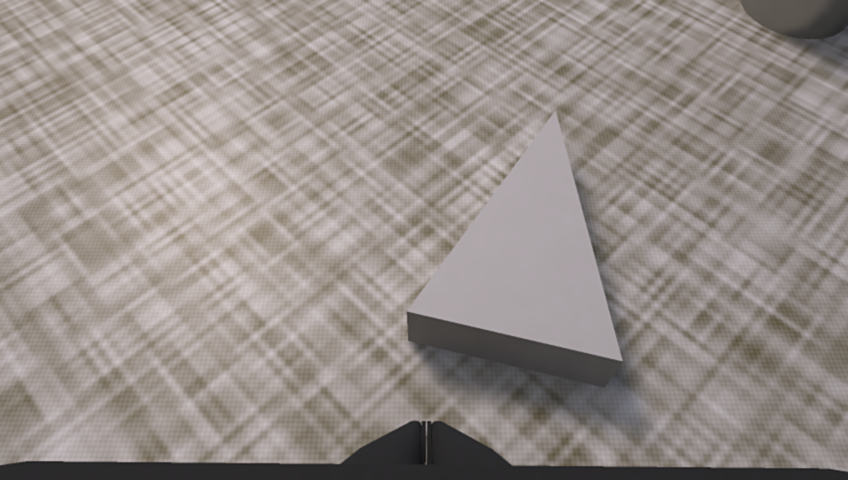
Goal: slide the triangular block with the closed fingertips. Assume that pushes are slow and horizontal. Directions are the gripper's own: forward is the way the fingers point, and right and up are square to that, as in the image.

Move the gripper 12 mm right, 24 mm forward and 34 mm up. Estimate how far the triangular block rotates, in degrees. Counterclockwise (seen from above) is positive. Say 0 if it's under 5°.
-10
